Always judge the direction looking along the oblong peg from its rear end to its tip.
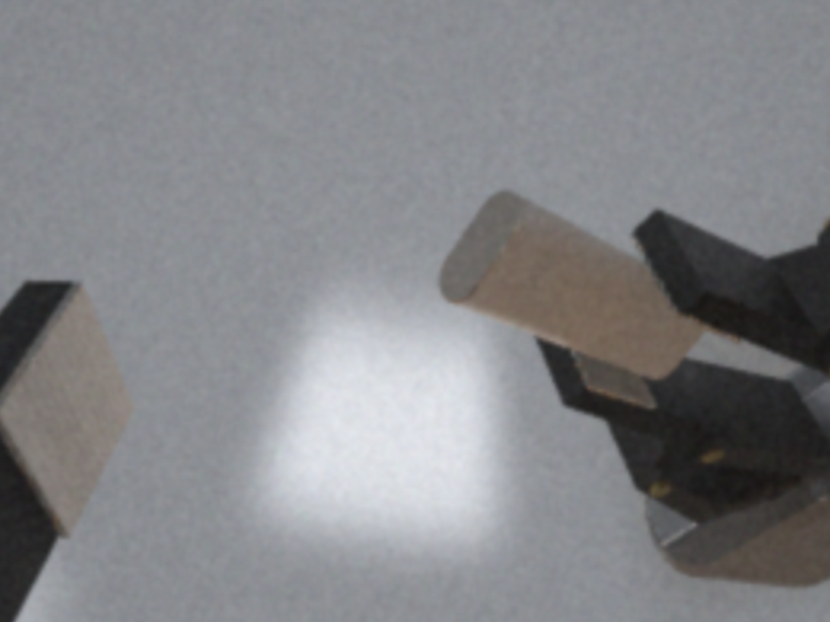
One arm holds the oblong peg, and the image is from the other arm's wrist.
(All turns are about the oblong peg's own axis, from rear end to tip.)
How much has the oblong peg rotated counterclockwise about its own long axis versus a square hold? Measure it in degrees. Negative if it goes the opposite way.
-15
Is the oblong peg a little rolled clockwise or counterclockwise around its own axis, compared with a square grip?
Clockwise
